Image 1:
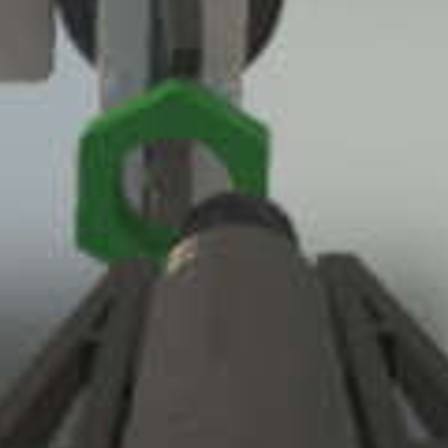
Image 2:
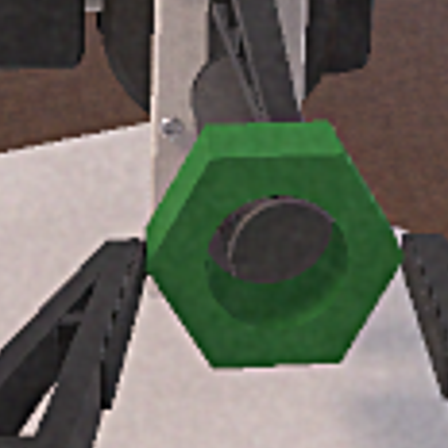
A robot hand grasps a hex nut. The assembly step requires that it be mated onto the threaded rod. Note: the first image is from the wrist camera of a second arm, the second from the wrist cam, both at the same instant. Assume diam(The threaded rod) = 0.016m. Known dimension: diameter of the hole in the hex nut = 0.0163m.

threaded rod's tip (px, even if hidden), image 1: (236,248)
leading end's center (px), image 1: (172,196)
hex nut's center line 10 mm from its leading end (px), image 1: (177,180)
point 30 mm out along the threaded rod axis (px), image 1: (235,193)
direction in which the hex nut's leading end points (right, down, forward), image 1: [0.05, 0.11, -0.99]
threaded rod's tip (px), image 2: (287,255)
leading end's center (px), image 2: (267,221)
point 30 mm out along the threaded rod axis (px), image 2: (313,344)
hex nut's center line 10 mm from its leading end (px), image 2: (274,251)
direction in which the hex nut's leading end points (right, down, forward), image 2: [-0.16, -0.23, 0.96]
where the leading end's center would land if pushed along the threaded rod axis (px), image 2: (259,193)
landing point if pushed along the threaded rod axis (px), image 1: (168,219)

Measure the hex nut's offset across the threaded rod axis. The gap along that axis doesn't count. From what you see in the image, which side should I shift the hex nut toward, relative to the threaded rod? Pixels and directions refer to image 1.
The right

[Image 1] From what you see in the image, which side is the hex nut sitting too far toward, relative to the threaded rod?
The left

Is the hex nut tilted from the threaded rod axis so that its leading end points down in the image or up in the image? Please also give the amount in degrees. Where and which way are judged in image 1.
0 deg

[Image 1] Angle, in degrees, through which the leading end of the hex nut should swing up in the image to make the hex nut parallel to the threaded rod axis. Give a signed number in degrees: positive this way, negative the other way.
0

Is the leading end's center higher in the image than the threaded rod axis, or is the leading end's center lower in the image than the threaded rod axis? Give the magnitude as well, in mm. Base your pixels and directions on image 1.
4 mm higher

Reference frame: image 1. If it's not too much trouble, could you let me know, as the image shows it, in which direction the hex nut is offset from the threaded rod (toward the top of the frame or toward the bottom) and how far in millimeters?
Toward the top of the frame, 4 mm

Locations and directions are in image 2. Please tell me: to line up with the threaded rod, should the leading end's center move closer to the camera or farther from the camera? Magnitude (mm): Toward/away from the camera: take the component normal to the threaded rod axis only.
9 mm farther

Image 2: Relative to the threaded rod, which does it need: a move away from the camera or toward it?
away

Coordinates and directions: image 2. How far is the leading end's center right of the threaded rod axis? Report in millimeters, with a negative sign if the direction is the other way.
-1

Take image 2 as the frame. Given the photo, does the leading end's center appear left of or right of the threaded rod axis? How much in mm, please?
1 mm left
